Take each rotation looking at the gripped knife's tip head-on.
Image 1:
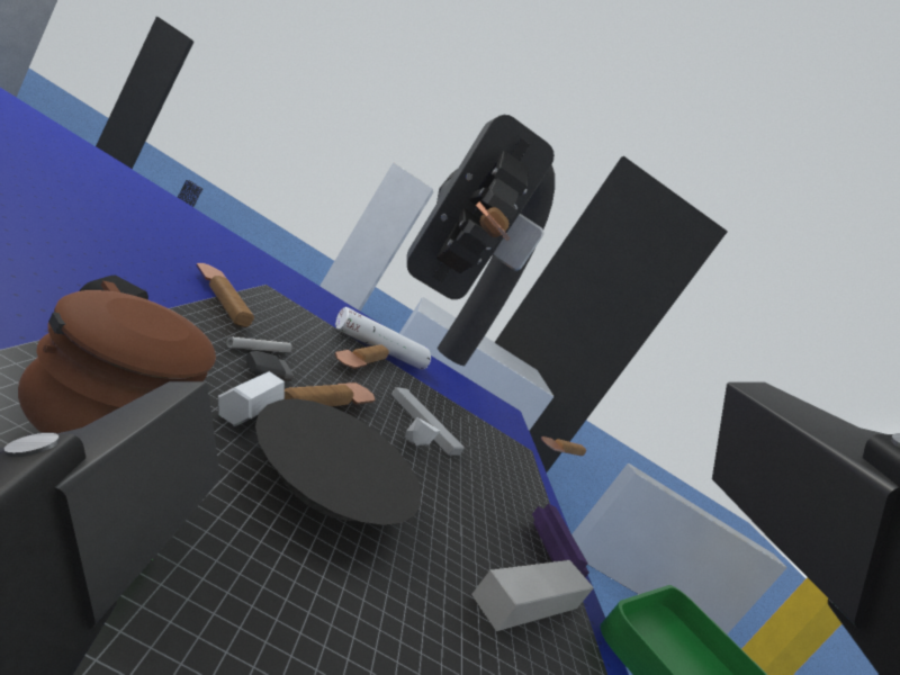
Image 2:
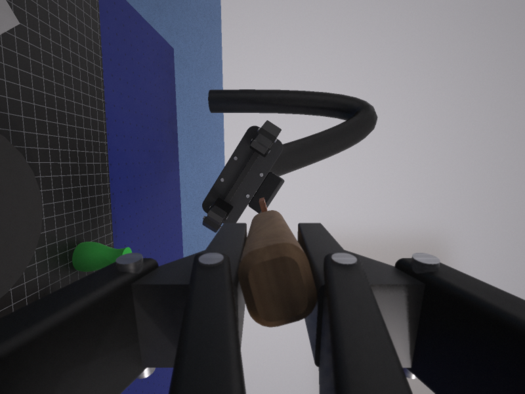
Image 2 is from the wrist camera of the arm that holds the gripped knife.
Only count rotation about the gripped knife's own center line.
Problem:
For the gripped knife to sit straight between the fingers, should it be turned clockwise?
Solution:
no
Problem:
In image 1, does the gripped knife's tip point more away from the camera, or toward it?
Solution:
toward
